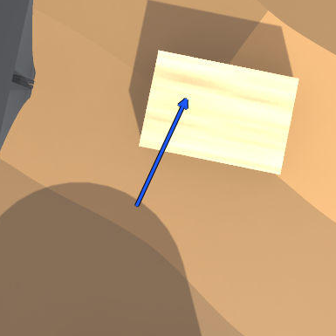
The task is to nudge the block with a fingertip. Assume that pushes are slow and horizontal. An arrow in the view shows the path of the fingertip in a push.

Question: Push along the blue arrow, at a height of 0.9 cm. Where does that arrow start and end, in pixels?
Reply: From (136, 205) to (185, 100)

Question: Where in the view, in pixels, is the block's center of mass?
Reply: (219, 113)

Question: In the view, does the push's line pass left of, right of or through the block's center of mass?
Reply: Left of it

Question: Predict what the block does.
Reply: It slides, and turns clockwise by about 35° (seen from above).
